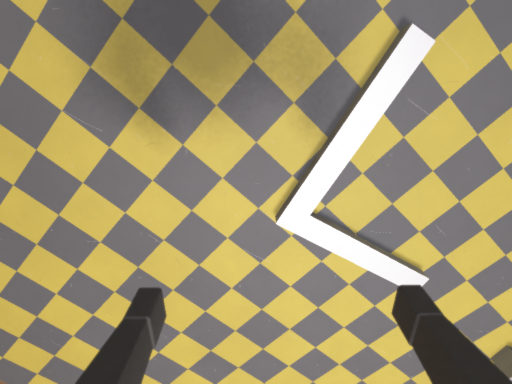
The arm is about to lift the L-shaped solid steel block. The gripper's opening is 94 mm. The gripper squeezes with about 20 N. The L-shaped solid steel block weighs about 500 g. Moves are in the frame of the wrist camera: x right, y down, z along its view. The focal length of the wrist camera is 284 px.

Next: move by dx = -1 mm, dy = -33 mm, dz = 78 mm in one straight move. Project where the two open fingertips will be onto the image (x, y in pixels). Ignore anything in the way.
(200, 209) and (337, 207)

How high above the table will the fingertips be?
34 mm

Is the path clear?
Yes
